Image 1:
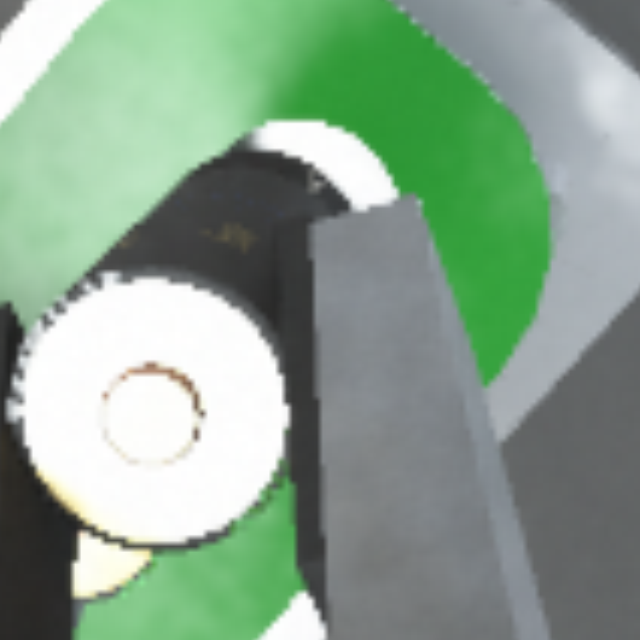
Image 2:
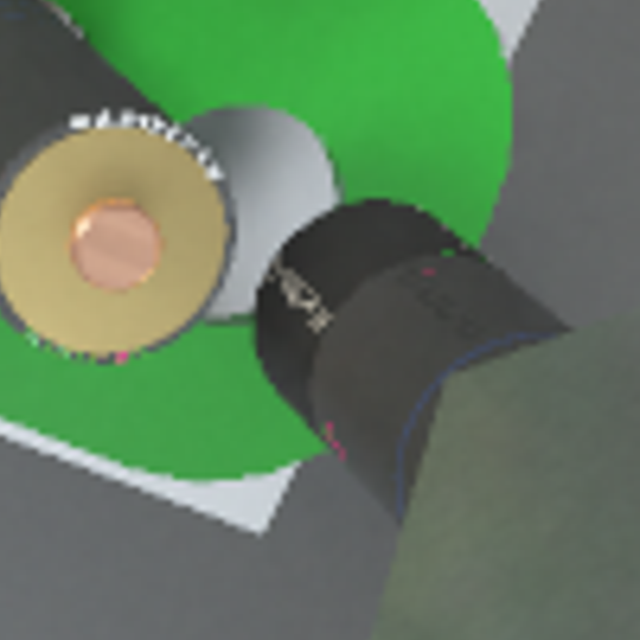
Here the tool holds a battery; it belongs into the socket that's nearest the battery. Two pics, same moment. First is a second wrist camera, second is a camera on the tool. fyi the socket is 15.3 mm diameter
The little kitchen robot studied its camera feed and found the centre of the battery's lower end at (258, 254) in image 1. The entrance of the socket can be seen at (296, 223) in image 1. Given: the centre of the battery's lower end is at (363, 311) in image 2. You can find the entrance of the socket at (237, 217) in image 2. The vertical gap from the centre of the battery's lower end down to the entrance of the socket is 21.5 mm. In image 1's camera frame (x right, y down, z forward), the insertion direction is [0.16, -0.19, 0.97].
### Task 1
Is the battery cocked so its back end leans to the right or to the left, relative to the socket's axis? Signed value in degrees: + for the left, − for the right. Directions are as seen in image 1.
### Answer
-0.9

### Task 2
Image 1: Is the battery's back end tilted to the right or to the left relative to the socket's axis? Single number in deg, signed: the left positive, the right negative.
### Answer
-0.9

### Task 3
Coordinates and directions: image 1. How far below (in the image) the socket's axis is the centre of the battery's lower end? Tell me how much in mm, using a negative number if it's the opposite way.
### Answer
-1.1

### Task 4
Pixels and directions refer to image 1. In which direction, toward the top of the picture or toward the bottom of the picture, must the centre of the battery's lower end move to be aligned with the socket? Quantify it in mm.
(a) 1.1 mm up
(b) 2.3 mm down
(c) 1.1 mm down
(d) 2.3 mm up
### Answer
c
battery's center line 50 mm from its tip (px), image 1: (153, 412)
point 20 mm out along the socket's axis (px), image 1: (265, 266)
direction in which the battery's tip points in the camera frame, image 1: [0.14, -0.19, 0.97]
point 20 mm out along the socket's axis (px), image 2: (339, 313)
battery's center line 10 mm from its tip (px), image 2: (424, 369)
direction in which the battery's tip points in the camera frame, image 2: [-0.43, -0.41, 0.81]
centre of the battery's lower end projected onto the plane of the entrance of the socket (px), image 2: (251, 208)
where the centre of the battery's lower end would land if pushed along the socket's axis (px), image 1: (292, 208)
